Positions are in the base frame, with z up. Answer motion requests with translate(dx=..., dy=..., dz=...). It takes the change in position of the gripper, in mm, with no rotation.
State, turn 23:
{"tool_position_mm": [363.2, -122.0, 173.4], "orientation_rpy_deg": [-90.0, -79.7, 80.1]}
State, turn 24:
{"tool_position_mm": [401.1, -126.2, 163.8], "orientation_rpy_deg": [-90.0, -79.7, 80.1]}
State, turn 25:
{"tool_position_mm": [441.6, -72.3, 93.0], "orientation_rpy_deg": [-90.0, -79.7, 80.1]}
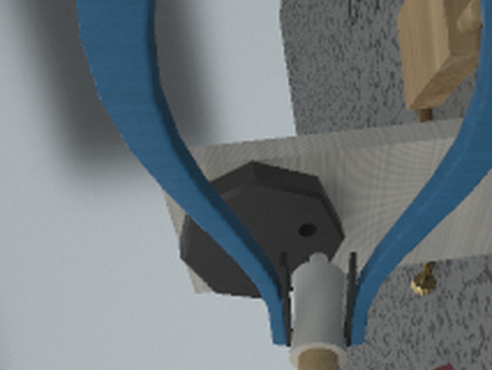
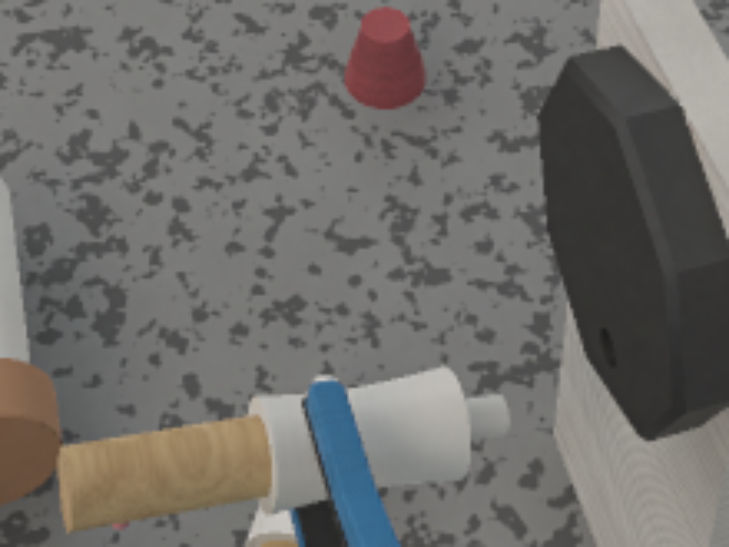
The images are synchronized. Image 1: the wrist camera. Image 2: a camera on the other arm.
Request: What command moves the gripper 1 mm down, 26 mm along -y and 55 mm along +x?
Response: translate(dx=55.0, dy=-26.0, dz=-1.0)
